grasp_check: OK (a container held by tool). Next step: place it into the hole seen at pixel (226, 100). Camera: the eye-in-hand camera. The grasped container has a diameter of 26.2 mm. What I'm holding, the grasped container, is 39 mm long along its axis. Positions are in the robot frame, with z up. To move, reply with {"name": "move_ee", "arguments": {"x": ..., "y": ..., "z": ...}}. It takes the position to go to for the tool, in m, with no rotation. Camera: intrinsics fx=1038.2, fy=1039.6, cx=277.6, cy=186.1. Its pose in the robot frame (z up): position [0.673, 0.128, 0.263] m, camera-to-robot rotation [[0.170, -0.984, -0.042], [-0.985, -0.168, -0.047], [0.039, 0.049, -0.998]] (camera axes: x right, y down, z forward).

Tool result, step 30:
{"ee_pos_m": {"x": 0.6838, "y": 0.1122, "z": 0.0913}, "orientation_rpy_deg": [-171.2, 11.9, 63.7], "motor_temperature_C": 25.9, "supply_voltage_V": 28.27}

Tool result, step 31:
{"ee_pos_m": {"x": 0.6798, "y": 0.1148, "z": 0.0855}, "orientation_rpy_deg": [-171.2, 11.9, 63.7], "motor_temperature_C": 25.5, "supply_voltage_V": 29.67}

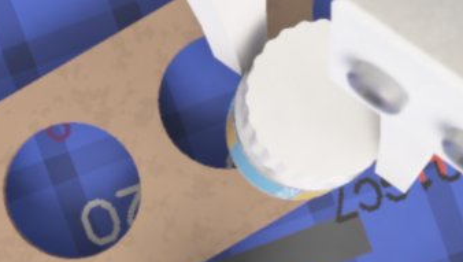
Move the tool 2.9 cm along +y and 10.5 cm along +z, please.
{"name": "move_ee", "arguments": {"x": 0.6798, "y": 0.1438, "z": 0.1905}}
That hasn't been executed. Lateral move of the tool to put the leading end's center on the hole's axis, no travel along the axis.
{"name": "move_ee", "arguments": {"x": 0.6838, "y": 0.1285, "z": 0.0855}}
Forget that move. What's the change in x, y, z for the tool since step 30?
{"x": -0.0040, "y": 0.0026, "z": -0.0058}
